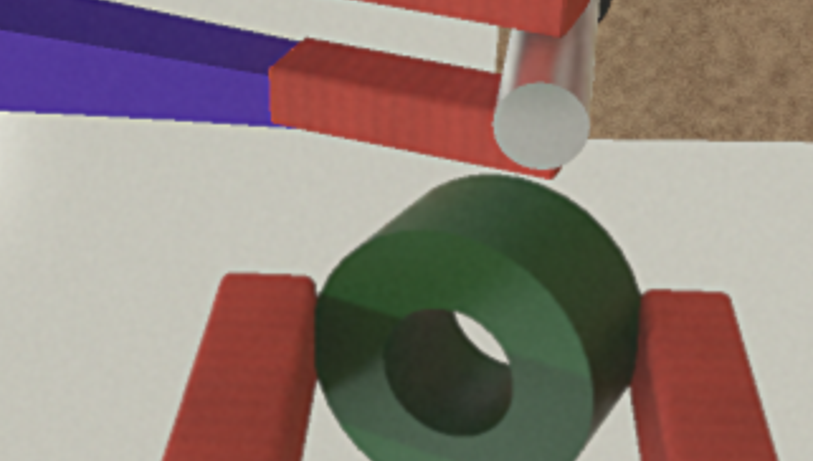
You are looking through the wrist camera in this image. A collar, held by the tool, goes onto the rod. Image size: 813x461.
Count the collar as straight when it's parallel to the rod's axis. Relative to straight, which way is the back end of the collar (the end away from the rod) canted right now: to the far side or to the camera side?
Camera side
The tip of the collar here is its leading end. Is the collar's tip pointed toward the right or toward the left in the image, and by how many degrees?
Toward the right, 19°
